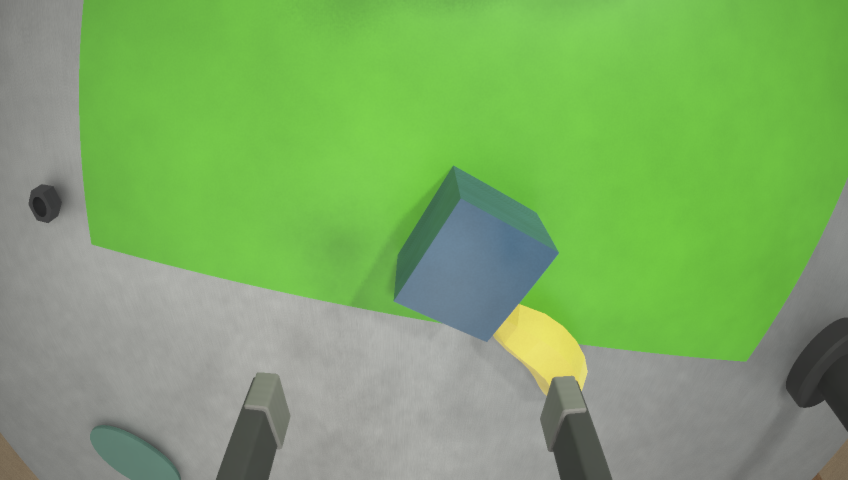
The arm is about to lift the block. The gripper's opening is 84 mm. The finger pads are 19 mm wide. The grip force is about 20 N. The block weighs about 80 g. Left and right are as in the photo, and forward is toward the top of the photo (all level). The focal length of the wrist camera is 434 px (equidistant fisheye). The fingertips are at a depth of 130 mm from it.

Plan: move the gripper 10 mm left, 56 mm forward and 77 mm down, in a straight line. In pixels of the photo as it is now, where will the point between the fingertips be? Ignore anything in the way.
[390, 153]

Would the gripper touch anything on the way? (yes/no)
yes
